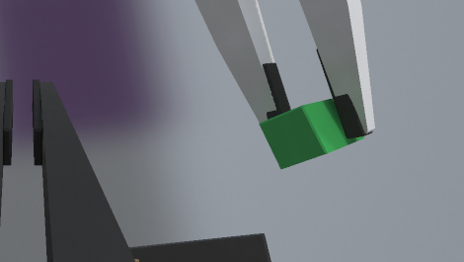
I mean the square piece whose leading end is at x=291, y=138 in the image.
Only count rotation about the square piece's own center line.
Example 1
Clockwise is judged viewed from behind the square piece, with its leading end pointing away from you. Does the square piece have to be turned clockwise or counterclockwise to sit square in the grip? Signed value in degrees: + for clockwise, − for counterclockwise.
-9.4
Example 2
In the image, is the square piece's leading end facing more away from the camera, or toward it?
Toward
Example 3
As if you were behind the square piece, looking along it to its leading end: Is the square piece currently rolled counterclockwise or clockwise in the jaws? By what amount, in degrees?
Clockwise, 9.4°
